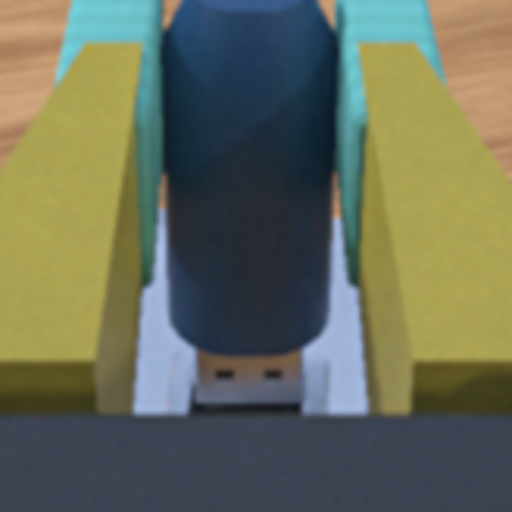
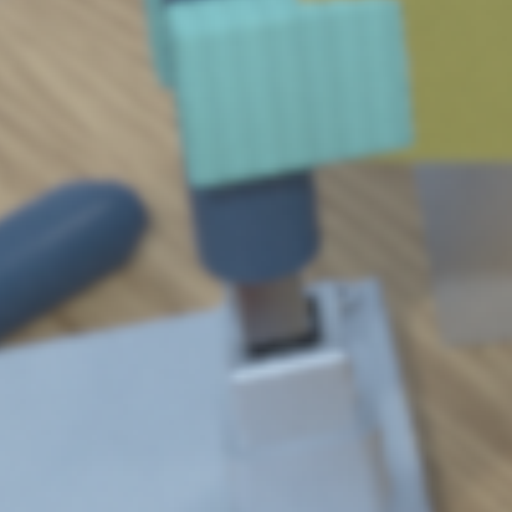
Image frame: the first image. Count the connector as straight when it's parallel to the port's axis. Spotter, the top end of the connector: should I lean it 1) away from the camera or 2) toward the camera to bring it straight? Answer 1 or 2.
1
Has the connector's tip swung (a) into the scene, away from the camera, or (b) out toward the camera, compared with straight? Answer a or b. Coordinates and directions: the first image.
a
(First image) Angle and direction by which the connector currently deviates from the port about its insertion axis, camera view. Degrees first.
5° counterclockwise
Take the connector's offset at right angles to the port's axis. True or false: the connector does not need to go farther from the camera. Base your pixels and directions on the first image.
True
